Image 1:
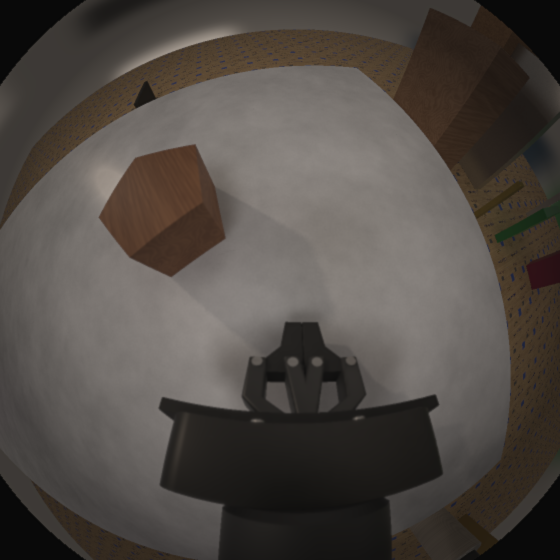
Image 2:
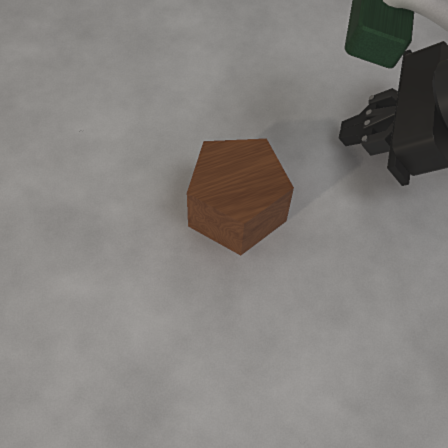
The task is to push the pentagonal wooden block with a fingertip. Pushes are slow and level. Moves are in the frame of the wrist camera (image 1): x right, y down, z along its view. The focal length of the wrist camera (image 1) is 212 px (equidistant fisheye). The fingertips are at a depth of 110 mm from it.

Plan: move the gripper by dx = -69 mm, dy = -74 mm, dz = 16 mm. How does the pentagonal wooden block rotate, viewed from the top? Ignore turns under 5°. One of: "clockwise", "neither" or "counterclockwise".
counterclockwise
